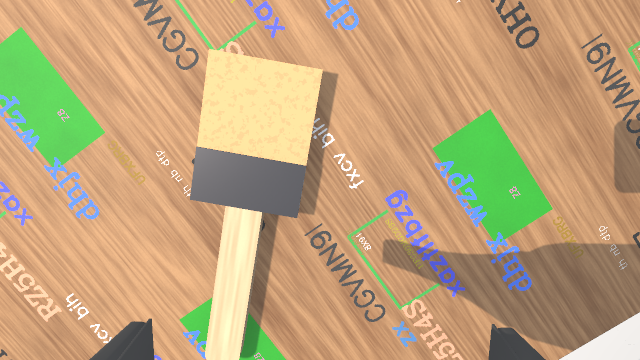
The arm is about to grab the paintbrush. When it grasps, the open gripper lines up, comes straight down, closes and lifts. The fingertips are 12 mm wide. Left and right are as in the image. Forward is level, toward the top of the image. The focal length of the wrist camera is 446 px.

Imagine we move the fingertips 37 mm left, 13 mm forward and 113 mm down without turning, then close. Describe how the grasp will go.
It's held firmly, and lifts cleanly.

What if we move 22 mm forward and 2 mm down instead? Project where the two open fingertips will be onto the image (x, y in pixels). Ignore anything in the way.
(149, 251) and (491, 256)

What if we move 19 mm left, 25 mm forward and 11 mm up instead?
(36, 263) and (427, 269)

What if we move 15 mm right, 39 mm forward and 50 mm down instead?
(243, 154) and (488, 158)

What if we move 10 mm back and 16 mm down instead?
(177, 340) and (466, 344)

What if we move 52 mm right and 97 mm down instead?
(345, 225) and (526, 228)
